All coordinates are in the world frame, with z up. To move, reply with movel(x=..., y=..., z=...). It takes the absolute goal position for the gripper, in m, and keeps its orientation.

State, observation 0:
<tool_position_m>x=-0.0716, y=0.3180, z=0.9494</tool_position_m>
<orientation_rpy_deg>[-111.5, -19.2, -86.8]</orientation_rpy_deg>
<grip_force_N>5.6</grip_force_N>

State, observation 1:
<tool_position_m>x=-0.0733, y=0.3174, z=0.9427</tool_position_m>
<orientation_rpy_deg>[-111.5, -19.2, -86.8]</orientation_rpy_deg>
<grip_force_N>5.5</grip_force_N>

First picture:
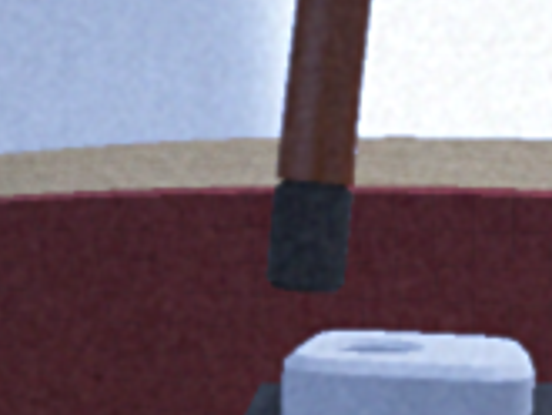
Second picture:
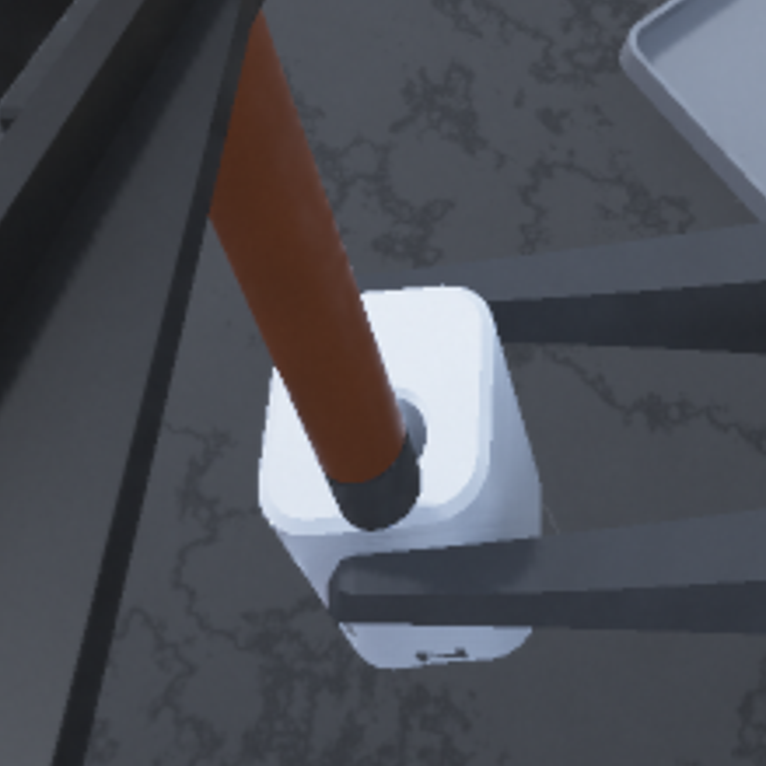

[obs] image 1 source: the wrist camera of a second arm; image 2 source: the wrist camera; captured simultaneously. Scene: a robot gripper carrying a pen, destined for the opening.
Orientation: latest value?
[-111.5, -19.2, -86.8]

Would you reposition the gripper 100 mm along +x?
movel(x=0.0267, y=0.3174, z=0.9427)

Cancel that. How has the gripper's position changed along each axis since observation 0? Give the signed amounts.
x=-0.0017, y=-0.0006, z=-0.0067
